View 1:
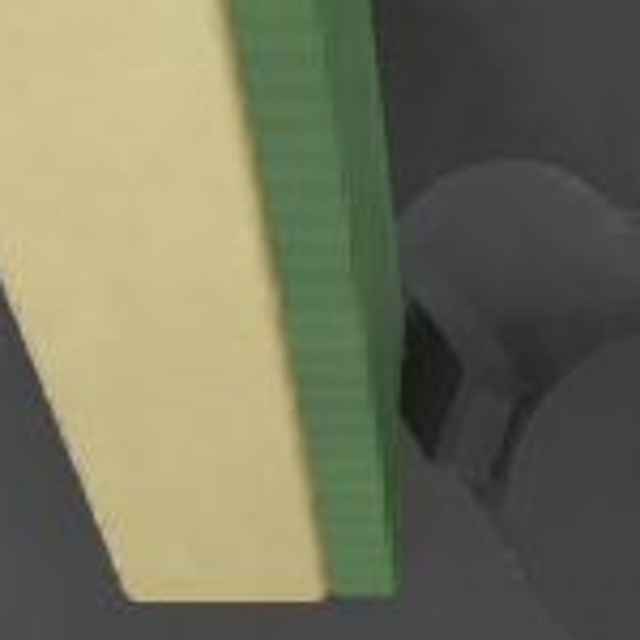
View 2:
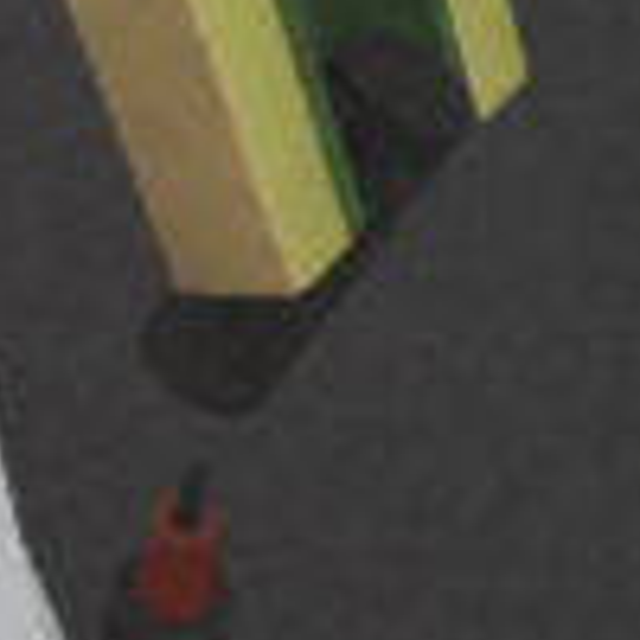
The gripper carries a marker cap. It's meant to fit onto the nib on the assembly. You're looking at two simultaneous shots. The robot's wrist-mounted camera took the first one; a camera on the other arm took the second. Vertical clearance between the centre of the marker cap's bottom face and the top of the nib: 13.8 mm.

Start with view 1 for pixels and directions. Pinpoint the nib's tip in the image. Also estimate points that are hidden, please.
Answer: [555, 318]
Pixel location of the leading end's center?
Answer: [506, 292]
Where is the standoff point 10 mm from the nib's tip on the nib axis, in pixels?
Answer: [523, 320]
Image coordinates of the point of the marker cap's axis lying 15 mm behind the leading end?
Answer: [573, 372]
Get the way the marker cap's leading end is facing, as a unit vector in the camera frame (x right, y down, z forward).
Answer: [-0.22, -0.27, 0.94]
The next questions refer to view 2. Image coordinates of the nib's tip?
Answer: [196, 468]
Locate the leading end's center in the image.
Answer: [201, 367]
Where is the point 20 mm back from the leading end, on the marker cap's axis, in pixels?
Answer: [320, 201]
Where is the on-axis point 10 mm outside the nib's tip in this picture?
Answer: [210, 401]
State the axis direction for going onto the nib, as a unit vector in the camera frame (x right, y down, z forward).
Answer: [0.03, 0.62, 0.78]
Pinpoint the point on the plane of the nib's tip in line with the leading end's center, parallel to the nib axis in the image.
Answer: [183, 462]
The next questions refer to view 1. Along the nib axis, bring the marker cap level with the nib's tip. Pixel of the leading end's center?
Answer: [551, 291]
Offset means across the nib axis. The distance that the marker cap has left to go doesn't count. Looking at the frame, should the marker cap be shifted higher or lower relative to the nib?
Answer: Lower
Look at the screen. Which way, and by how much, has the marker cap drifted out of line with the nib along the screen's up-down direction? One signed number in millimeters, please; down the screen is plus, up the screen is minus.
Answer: -1.3 mm
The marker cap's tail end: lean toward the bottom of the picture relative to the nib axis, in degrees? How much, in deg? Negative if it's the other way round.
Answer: 12
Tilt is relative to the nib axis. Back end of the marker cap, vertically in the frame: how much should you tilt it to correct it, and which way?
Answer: 12°, up
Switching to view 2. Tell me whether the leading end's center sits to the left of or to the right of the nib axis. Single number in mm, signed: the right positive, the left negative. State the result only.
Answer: -1.3
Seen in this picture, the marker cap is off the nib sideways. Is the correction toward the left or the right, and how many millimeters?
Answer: Toward the right, 1.3 mm
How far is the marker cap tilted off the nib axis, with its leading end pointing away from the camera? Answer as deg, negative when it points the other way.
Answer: -13
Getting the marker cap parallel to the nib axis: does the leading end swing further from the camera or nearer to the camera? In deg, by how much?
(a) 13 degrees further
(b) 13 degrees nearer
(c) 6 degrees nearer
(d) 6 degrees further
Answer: a
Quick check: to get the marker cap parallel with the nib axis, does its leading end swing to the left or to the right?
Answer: Right
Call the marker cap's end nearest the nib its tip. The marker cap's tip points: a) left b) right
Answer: a
